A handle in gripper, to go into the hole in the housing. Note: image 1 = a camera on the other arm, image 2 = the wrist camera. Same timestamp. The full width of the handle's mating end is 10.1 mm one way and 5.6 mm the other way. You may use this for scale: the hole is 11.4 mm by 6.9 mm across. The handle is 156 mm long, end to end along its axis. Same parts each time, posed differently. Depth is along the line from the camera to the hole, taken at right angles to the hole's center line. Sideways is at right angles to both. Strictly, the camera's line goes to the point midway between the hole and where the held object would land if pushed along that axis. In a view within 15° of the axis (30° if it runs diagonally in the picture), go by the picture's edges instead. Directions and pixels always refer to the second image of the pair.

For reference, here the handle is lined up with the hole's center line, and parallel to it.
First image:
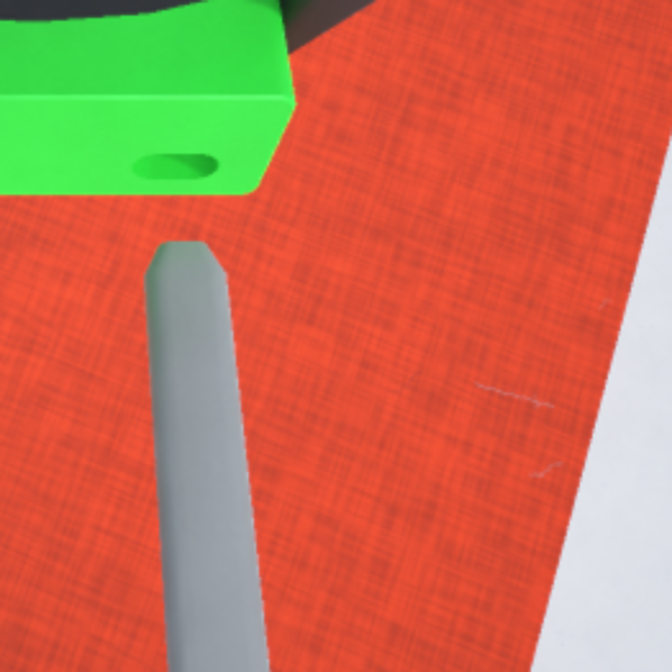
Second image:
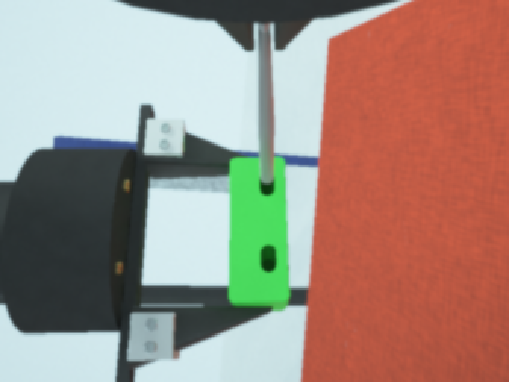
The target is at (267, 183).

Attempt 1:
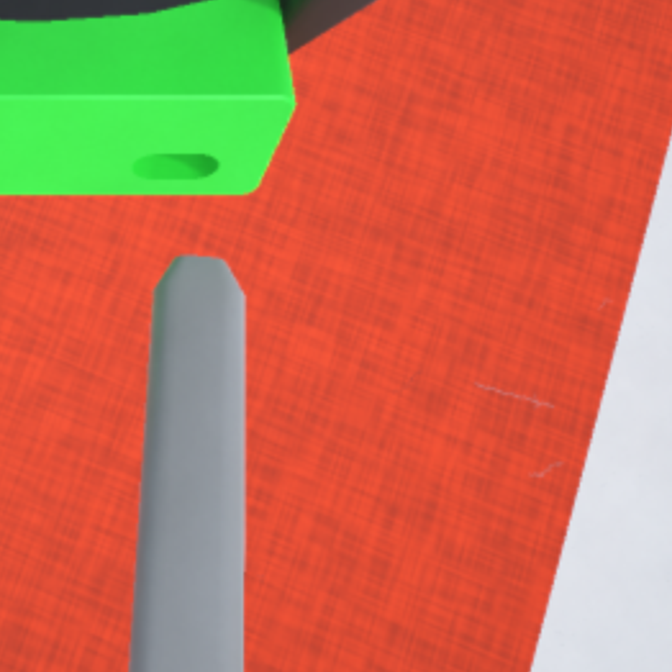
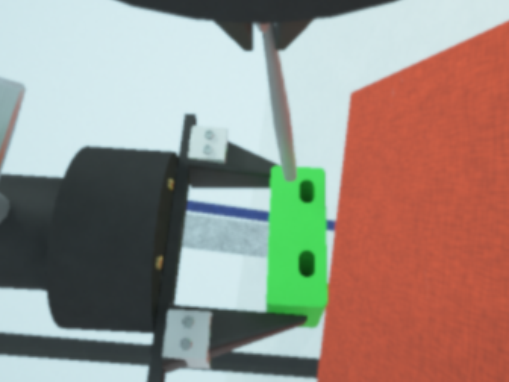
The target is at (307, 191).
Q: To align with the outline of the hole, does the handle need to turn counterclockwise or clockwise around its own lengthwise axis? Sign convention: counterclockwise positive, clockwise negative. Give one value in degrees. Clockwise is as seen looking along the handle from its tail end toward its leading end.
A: -3
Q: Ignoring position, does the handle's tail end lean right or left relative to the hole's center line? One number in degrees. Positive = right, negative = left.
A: -4
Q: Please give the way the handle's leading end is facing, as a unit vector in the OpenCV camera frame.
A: [0.08, 0.41, 0.91]
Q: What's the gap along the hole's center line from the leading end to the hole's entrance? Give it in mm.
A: 16.8 mm

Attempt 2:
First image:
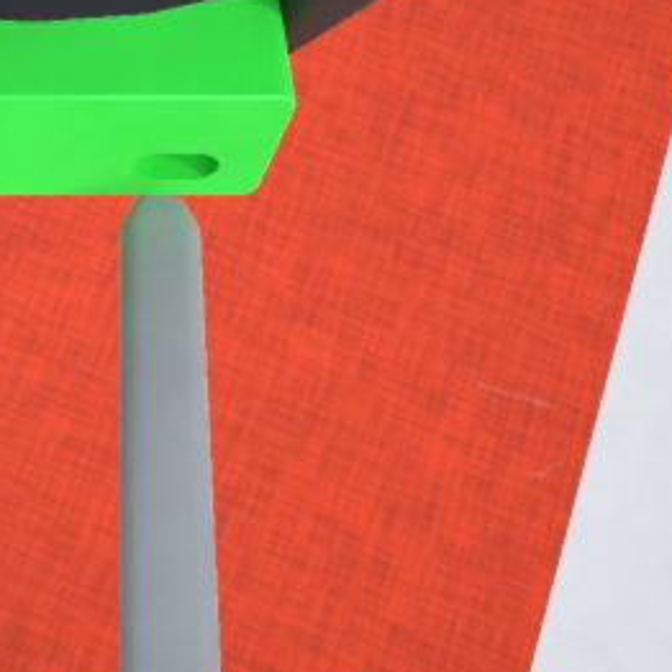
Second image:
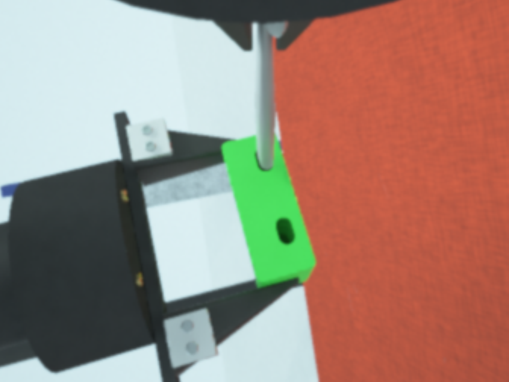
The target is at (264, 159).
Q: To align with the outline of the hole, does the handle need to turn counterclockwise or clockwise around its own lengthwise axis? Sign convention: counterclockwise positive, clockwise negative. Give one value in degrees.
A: 0
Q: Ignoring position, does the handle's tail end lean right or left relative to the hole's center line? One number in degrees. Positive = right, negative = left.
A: 0
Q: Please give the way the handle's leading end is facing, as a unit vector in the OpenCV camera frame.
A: [-0.01, 0.36, 0.93]
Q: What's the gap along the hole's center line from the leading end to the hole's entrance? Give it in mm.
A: 5.0 mm

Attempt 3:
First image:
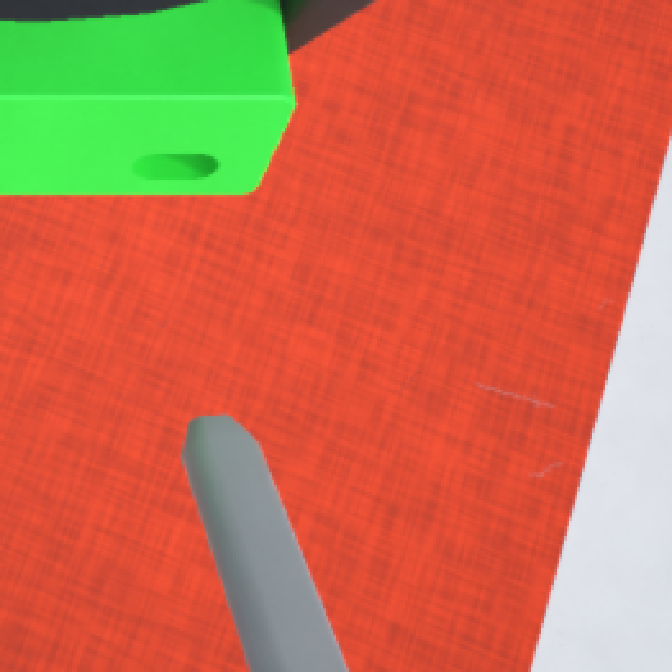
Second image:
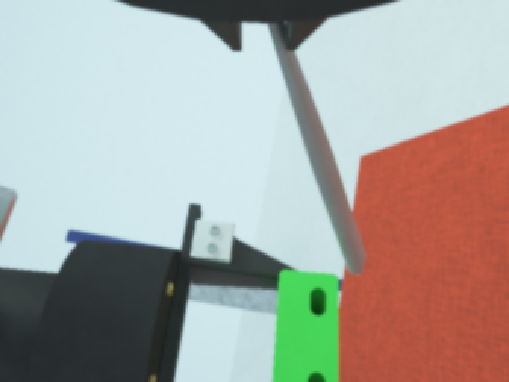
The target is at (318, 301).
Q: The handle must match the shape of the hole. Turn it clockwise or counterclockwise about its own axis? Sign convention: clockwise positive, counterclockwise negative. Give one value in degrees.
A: -13
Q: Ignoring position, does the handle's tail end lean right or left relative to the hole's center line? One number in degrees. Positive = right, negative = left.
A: -21
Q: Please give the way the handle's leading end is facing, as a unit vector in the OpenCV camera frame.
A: [0.29, 0.71, 0.64]
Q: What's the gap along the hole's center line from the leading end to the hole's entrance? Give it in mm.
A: 30.0 mm

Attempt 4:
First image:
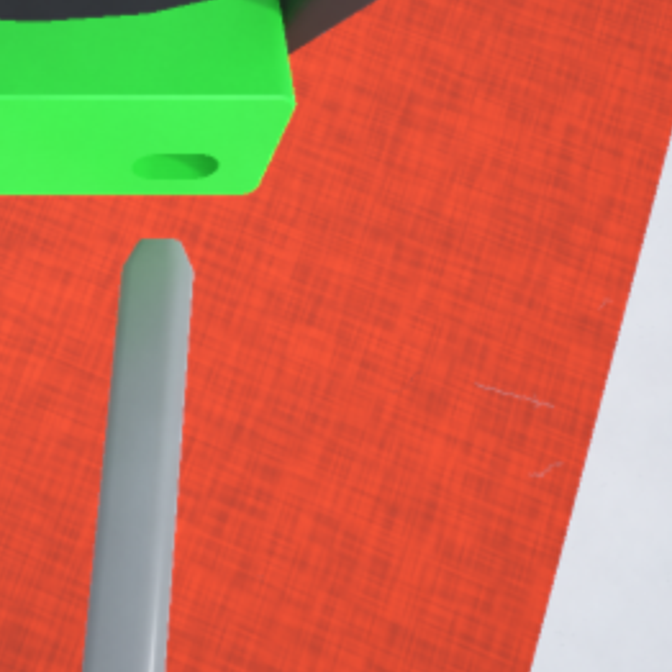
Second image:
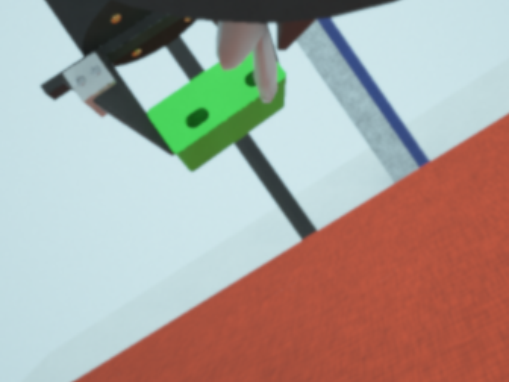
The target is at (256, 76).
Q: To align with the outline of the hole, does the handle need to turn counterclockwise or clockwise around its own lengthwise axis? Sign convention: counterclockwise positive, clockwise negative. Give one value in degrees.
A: -29
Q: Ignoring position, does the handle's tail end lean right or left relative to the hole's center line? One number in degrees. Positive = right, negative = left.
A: -1
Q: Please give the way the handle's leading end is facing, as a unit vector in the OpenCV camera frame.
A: [0.02, 0.09, 1.00]
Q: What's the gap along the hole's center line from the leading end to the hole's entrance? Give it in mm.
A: 5.6 mm
